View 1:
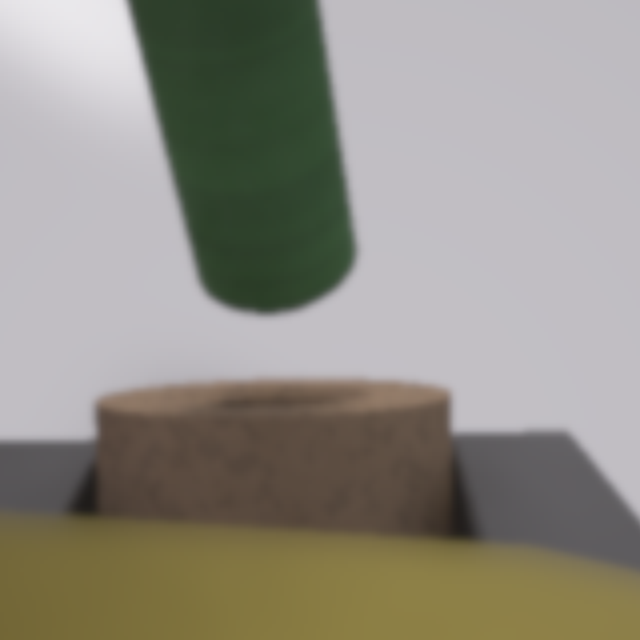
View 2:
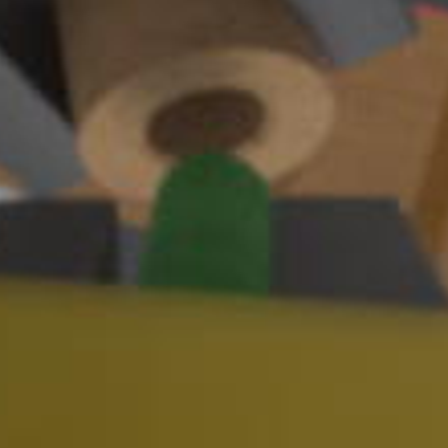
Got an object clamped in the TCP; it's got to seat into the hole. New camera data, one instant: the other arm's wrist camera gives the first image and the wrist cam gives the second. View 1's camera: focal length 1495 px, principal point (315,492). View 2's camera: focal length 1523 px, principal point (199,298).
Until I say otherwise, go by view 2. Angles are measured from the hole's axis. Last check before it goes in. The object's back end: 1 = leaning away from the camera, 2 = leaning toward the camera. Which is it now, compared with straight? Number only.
2

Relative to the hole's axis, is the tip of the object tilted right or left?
right

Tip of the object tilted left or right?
Right

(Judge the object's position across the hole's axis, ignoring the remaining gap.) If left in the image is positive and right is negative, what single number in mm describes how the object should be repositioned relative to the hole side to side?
-1.0 mm

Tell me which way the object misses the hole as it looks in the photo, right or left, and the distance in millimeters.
Left, 1.0 millimeters
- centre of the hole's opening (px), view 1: (273,394)
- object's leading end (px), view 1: (278,268)
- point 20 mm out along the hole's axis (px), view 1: (266,108)
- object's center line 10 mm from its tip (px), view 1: (254,152)
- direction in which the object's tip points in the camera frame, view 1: [0.14, 0.64, 0.75]
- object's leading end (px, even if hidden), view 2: (213,204)
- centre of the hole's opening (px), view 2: (207,131)
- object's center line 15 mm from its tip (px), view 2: (207,263)
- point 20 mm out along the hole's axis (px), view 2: (246,306)
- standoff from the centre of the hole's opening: 9.0 mm
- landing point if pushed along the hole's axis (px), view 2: (196,128)
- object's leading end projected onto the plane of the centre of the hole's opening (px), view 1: (281,396)
